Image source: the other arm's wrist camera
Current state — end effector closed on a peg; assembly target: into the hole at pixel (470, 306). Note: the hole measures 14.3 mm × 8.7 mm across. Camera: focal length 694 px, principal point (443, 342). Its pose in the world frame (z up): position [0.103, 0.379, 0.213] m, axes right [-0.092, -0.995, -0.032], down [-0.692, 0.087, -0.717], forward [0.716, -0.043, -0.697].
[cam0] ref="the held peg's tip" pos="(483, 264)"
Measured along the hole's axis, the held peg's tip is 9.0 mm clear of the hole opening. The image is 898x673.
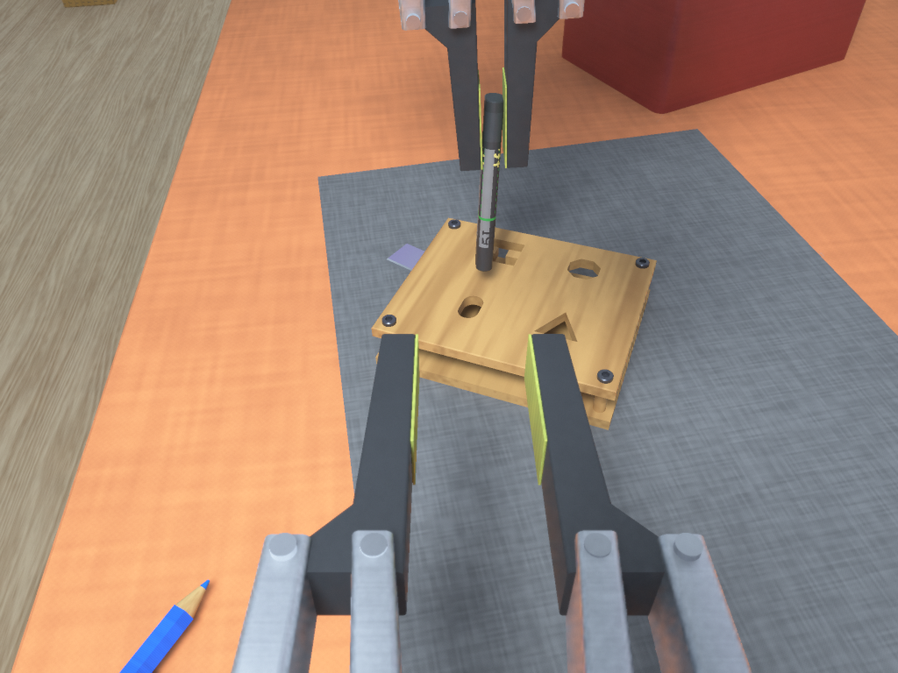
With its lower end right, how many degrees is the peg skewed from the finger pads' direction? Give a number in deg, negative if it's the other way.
-5
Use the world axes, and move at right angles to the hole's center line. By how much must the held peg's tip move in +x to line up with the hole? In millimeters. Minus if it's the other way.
-15.8
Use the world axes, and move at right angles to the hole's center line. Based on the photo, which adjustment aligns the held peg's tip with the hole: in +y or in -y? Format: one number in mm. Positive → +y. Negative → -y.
7.4
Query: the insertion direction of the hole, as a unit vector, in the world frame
[0.00, 0.00, -1.00]
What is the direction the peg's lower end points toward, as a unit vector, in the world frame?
[-0.16, 0.07, -0.98]
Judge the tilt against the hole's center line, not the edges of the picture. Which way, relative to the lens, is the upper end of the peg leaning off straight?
Away from the lens
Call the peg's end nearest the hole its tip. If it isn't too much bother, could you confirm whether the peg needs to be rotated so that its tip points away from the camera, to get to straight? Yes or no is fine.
Yes
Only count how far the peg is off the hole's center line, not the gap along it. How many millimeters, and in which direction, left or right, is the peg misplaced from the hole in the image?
5.4 mm, right
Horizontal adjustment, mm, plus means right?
-5.4 mm
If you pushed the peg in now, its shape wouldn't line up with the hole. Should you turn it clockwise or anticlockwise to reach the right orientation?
Turn it clockwise.
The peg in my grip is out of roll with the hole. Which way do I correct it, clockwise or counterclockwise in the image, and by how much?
Clockwise, by 23°.
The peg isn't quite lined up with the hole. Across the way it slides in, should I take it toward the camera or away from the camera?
toward
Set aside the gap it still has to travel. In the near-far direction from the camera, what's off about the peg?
It's too far from the camera.
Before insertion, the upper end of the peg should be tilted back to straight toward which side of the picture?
Left
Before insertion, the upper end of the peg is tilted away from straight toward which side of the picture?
Right
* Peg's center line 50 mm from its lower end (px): (491, 149)
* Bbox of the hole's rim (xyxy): [457, 296, 483, 317]
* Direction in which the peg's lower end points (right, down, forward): [-0.02, 0.82, 0.57]
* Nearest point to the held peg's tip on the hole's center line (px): (470, 290)
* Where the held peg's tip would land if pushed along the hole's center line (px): (483, 281)
